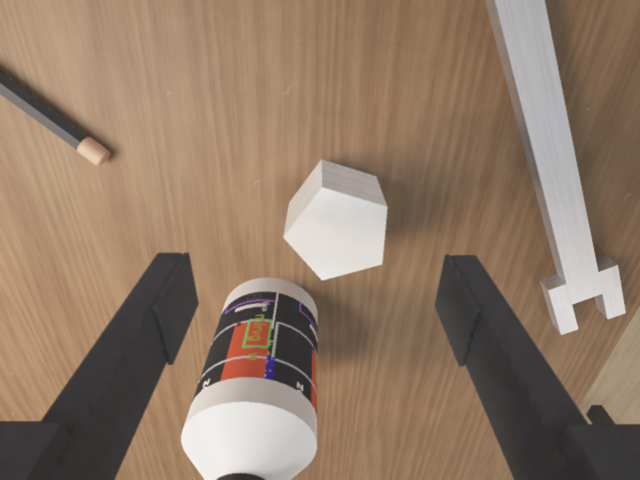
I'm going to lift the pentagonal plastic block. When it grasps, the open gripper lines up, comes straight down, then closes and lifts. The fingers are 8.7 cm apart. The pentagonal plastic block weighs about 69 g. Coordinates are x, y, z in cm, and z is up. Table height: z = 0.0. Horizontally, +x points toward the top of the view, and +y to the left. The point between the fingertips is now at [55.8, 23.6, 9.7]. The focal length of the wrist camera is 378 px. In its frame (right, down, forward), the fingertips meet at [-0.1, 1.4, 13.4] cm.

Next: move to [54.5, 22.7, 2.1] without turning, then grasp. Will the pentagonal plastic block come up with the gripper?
Yes
